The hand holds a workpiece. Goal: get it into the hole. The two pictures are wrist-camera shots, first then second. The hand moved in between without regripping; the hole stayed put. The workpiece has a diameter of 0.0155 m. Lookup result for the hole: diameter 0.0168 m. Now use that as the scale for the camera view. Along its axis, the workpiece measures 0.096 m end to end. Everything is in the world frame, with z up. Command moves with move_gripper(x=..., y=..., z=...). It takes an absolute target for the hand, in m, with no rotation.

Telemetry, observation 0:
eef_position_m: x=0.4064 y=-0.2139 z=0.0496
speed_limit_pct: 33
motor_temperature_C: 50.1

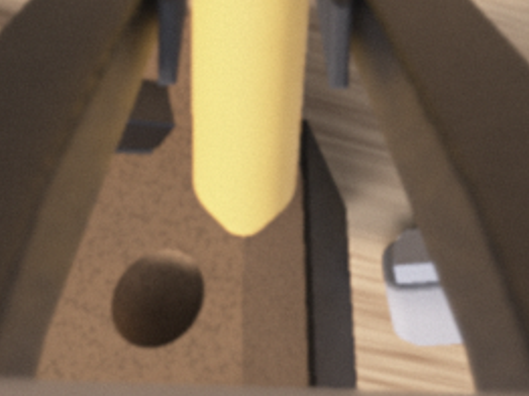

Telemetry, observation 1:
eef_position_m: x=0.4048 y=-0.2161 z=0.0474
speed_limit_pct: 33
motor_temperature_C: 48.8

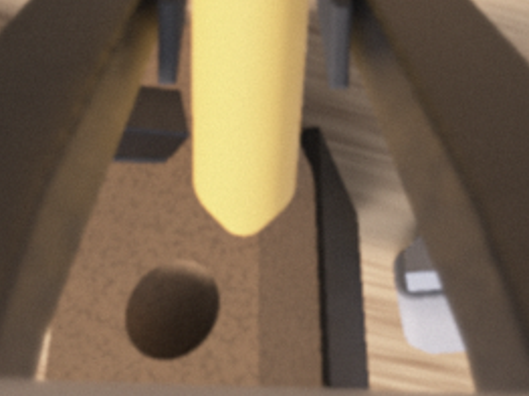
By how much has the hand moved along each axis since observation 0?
x=-0.0016 y=-0.0022 z=-0.0022

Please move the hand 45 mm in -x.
move_gripper(x=0.3598, y=-0.2161, z=0.0474)
